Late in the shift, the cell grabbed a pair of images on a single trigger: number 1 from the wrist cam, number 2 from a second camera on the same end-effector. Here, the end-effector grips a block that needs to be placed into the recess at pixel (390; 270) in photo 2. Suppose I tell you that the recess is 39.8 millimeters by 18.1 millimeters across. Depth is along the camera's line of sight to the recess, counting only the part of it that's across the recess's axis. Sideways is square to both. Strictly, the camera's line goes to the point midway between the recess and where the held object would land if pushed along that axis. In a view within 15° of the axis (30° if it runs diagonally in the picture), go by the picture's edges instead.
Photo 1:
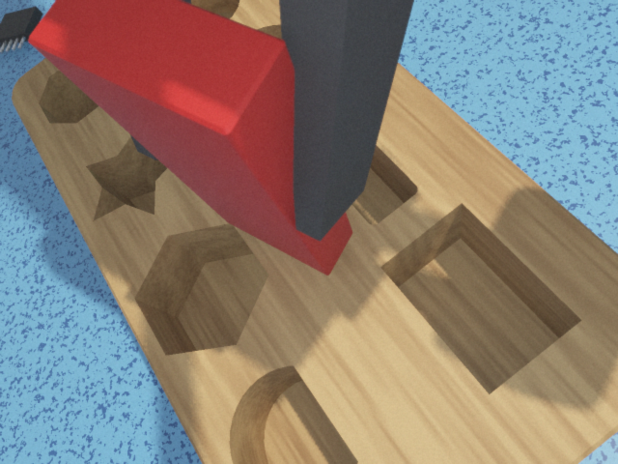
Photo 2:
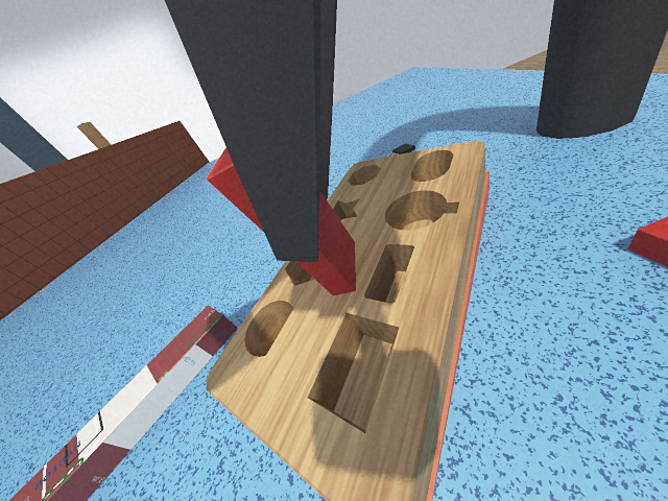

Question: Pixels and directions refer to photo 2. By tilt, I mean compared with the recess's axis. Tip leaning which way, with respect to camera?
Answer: Away from the camera.
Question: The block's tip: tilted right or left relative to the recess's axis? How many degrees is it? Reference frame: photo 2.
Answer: Right, 4°
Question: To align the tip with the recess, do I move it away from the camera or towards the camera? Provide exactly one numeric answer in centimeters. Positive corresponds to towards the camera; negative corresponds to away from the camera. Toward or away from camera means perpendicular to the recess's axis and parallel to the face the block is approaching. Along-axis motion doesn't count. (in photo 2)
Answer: 1.70
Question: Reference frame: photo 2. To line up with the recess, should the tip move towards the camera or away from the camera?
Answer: Towards
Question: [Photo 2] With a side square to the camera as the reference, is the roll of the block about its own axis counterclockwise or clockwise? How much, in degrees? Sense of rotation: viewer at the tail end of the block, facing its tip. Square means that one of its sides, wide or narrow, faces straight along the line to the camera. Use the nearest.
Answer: Clockwise, 33°
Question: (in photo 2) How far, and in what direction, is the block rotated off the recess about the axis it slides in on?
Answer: 23 degrees counterclockwise
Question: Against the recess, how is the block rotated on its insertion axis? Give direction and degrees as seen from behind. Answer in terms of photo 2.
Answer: Anticlockwise 23°
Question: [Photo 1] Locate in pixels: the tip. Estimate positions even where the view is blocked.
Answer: (288, 226)
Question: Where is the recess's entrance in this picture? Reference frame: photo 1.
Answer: (355, 165)
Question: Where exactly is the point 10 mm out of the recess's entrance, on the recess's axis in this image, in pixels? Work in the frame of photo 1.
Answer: (350, 148)
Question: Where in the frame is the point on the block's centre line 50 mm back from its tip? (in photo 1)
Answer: (236, 157)
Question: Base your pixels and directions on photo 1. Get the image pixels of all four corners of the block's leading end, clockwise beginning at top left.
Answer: (251, 183), (351, 232), (328, 274), (228, 221)
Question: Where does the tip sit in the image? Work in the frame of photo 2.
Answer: (344, 267)
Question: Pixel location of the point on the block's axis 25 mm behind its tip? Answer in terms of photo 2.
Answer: (325, 244)
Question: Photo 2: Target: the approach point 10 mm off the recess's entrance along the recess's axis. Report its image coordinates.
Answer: (385, 259)
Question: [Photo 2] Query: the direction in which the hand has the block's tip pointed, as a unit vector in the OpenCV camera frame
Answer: [0.46, 0.56, 0.69]
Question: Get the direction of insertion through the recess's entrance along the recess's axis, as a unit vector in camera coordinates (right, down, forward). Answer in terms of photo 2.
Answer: [0.42, 0.65, 0.63]
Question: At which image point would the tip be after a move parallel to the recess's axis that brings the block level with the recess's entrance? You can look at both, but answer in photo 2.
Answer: (346, 269)
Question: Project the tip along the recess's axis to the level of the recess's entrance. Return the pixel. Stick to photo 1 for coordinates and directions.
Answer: (290, 229)
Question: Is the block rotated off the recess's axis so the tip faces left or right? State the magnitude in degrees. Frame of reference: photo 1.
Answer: Left, 1°
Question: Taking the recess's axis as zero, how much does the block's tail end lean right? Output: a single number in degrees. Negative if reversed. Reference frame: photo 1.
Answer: 1
